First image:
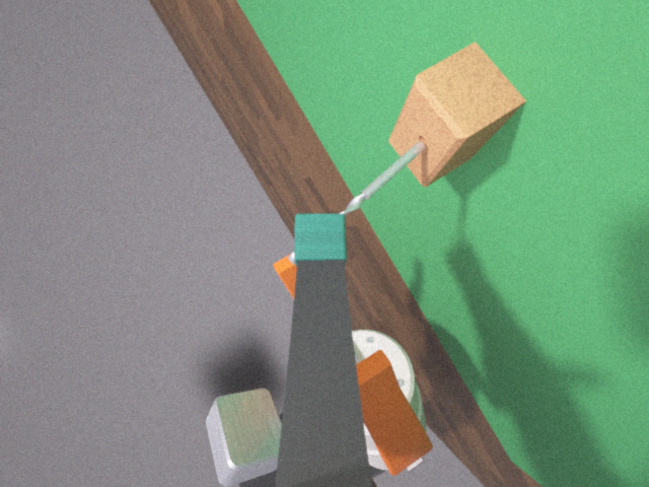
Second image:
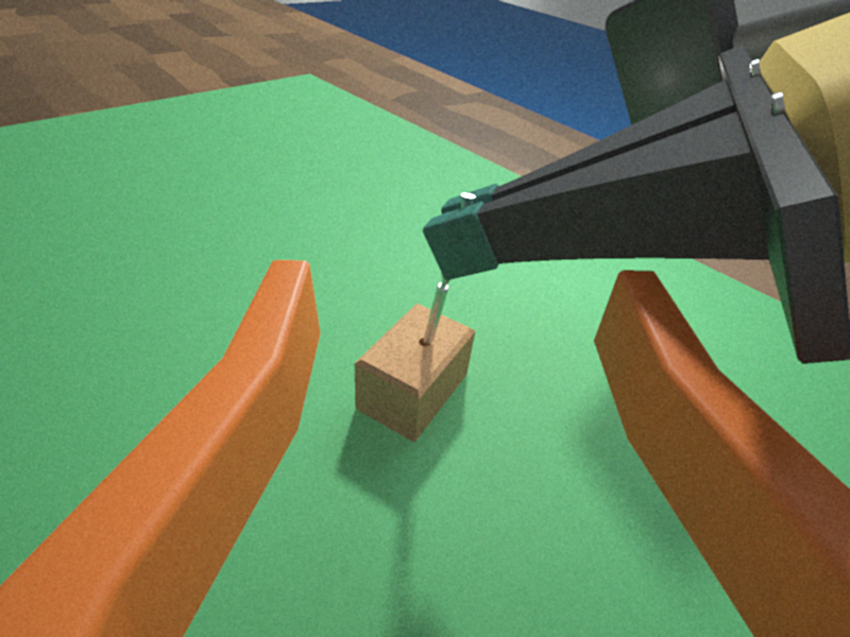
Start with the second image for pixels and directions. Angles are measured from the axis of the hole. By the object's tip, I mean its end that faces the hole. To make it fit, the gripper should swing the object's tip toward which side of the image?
Right

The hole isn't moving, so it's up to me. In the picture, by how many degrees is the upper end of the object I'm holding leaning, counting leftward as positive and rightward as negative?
-5°

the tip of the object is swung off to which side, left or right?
left

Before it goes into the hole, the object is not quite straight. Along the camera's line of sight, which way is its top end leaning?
Toward the camera

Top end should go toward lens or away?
away

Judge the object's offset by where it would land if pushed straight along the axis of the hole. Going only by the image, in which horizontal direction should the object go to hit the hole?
Leftward

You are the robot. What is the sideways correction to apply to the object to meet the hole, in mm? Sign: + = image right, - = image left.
-1.3 mm
